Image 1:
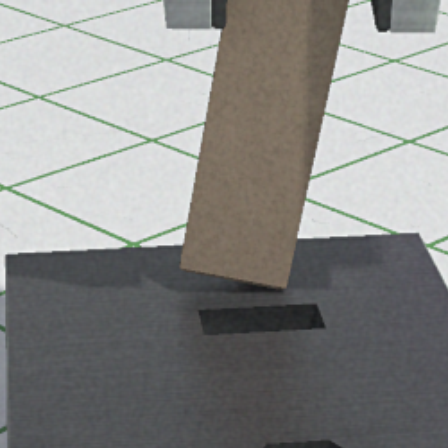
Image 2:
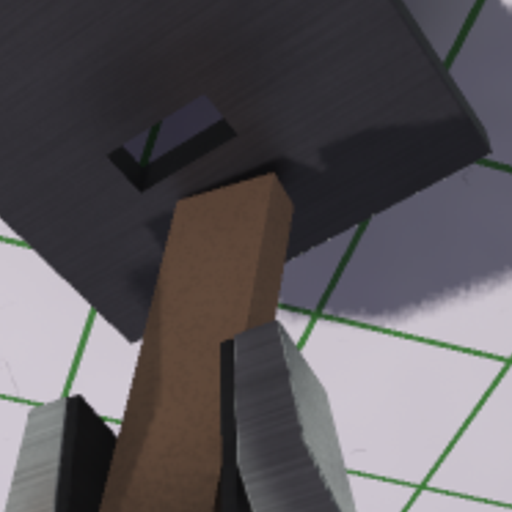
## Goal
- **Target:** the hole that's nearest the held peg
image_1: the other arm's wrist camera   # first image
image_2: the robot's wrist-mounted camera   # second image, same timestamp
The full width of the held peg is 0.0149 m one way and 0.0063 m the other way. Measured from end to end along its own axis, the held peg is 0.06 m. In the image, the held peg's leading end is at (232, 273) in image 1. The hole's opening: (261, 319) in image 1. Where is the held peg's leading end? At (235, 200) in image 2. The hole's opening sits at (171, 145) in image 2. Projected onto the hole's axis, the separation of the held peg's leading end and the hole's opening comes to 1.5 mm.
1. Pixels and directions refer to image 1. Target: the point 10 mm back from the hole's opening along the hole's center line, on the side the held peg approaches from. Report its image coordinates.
(261, 248)
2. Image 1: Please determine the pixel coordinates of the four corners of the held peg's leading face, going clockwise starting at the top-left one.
(185, 257), (280, 275), (280, 289), (183, 271)
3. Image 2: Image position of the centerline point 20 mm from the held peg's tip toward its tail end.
(213, 306)
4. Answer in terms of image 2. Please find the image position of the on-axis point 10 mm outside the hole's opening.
(169, 189)
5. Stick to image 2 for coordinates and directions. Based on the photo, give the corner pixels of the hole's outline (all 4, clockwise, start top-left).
(105, 155), (204, 93), (238, 135), (140, 193)
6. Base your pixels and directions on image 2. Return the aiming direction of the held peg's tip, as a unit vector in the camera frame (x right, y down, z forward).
[0.18, -0.77, 0.61]
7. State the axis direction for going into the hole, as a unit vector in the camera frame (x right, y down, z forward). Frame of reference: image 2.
[0.03, -0.70, 0.72]
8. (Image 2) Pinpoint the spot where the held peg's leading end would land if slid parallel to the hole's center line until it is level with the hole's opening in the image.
(235, 193)
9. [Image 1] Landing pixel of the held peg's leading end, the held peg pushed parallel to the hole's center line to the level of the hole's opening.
(232, 283)
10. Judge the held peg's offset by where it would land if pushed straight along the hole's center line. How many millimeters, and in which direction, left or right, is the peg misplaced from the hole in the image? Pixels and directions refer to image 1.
3.9 mm, left
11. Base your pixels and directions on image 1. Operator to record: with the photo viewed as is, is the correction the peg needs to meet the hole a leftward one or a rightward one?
Rightward
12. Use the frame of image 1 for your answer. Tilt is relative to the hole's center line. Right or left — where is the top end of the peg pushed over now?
It is pushed over to the right.
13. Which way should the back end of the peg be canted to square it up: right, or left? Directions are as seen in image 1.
It should be canted left.
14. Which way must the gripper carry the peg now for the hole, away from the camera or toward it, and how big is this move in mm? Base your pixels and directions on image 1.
Toward the camera, 11.2 mm.
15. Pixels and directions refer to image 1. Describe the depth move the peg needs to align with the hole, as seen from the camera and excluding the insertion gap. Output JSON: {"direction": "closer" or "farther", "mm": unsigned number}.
{"direction": "closer", "mm": 11.2}
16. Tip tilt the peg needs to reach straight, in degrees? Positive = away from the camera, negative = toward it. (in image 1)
+2°
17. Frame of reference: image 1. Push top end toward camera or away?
toward
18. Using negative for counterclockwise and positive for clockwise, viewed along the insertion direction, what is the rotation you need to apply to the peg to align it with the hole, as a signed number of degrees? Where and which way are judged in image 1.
-8°
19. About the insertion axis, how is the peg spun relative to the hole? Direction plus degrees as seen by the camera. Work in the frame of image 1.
CW 8°
